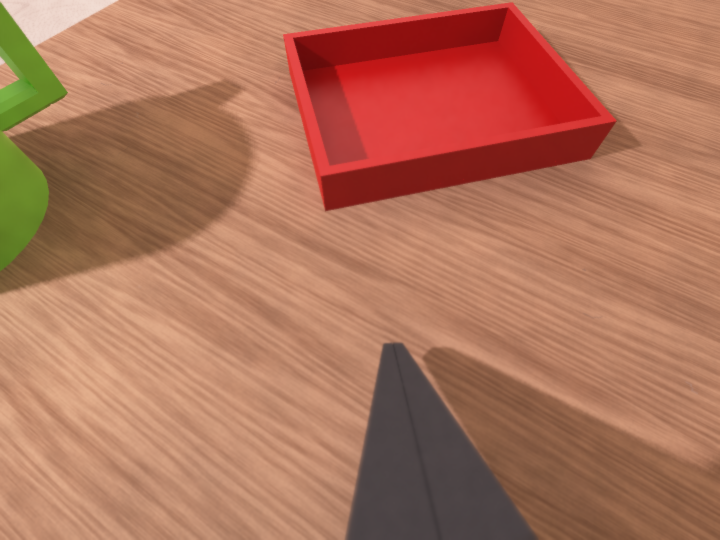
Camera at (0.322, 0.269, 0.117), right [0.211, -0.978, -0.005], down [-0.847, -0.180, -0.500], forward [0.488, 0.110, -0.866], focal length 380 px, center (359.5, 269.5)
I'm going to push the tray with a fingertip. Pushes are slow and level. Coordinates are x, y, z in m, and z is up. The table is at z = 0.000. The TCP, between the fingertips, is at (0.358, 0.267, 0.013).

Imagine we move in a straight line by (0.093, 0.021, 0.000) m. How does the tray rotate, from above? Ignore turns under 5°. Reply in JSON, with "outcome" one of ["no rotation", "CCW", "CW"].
{"outcome": "CW"}
